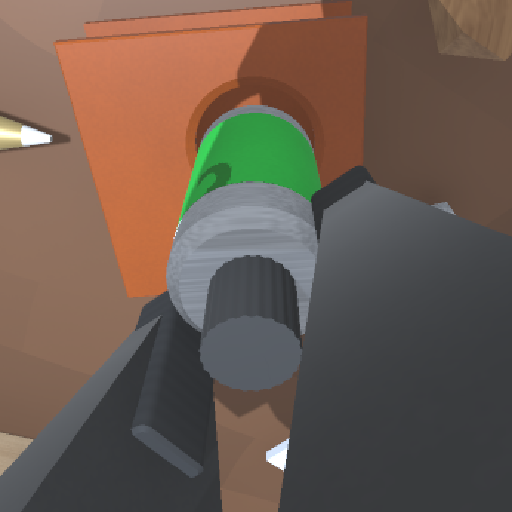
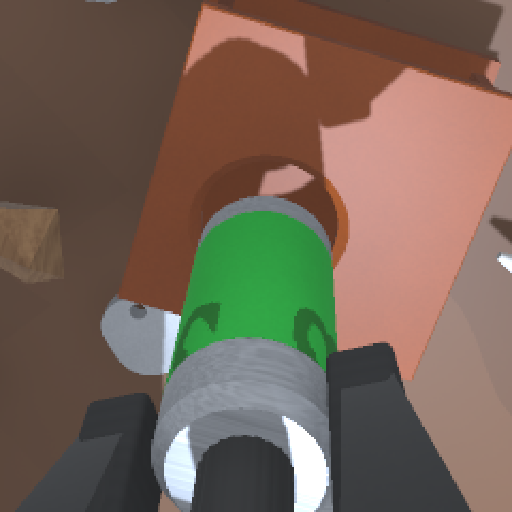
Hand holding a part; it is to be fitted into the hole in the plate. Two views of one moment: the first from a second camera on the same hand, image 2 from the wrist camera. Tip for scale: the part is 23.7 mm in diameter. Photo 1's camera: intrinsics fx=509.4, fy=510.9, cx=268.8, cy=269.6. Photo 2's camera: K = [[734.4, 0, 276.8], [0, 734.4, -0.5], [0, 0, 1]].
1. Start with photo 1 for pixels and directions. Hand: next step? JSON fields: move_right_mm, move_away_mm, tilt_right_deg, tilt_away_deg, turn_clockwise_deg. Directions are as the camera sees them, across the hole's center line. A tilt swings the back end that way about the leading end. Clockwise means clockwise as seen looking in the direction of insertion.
{"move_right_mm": -0.2, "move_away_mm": 0.2, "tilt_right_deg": 0, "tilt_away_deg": 0, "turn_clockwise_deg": 0}
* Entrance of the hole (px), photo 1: (255,148)
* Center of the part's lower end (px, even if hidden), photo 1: (256,159)
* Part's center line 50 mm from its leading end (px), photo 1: (252,313)
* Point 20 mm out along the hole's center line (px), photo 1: (254,188)
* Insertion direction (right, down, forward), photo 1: [-0.02, -0.57, 0.82]
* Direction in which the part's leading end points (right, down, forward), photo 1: [-0.01, -0.57, 0.82]
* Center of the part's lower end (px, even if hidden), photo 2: (265,249)
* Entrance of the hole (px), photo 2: (268,228)
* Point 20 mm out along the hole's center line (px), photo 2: (262,297)
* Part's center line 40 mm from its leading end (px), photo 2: (249,435)
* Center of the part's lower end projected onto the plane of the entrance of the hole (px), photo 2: (266,228)
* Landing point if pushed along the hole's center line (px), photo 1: (256,147)

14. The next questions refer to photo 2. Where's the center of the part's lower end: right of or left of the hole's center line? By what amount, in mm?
Left, 0.3 mm

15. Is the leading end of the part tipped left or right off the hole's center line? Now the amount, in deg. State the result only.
0°
